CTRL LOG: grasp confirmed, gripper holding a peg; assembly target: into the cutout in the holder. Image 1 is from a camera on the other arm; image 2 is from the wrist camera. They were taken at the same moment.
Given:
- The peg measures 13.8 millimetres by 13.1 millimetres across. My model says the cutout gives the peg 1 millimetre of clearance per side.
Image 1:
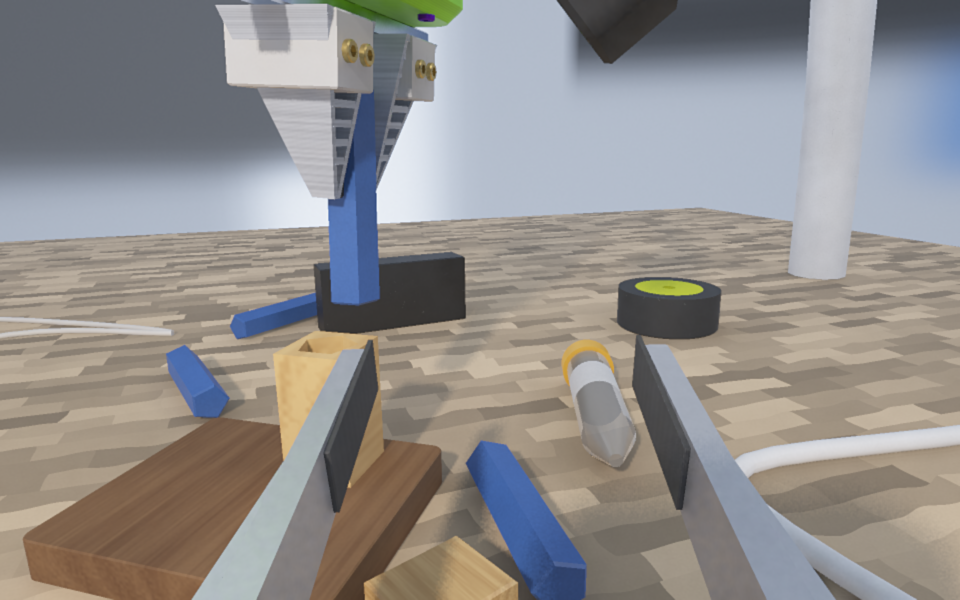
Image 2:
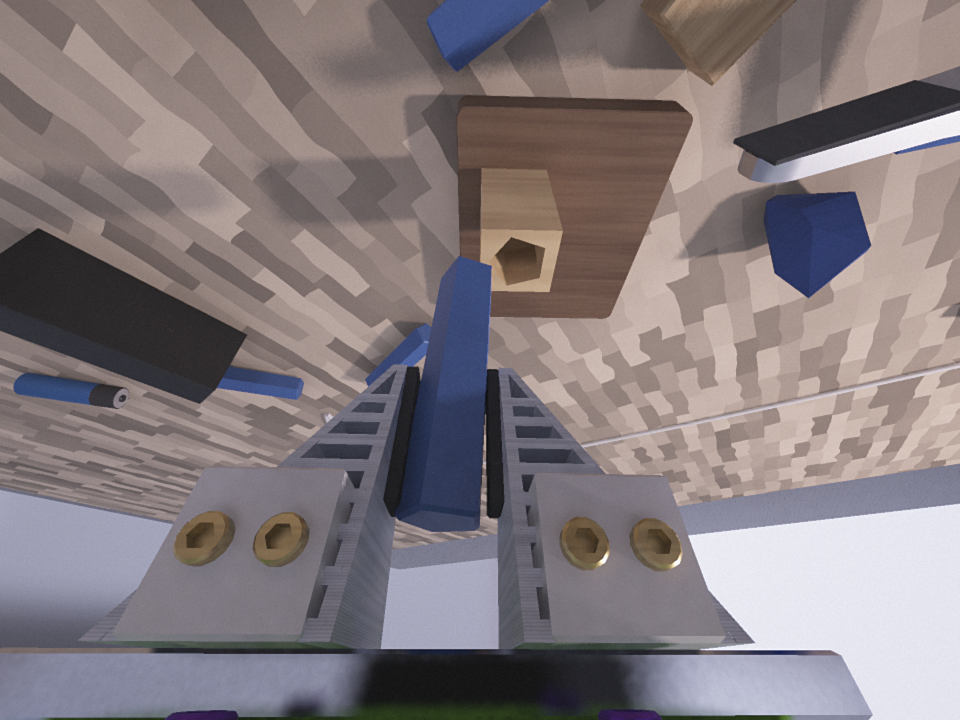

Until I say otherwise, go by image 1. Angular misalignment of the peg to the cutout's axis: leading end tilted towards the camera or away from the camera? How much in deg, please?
Towards, 2.3 degrees
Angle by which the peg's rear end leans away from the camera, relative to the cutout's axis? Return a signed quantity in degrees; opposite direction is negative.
+2.3
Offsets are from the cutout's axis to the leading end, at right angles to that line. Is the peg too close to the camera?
No.
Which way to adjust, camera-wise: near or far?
Near.
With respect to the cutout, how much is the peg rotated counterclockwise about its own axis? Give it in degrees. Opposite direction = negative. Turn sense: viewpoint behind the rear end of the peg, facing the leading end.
+1.7
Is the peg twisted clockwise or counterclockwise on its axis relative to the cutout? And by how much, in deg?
Counterclockwise, 1.7 degrees
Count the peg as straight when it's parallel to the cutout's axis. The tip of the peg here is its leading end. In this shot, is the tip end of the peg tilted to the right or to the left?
It's tilted to the left.
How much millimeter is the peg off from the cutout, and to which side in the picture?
8.3 mm to the right
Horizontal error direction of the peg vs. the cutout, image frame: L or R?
R
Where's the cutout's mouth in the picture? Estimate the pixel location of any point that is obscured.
(327, 344)
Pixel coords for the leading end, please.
(354, 301)
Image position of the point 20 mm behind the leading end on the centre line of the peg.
(352, 232)
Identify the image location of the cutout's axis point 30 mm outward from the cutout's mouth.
(319, 237)
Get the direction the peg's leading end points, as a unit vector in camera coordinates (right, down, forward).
[-0.01, 0.98, 0.20]
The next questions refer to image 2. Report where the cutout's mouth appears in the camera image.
(518, 263)
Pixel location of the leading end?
(469, 277)
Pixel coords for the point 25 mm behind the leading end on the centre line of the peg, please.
(460, 349)
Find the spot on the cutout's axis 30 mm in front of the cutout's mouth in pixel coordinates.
(526, 342)
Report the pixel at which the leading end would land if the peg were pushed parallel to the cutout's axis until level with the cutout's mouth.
(469, 256)
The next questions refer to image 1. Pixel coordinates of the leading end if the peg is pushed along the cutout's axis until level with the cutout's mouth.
(356, 330)
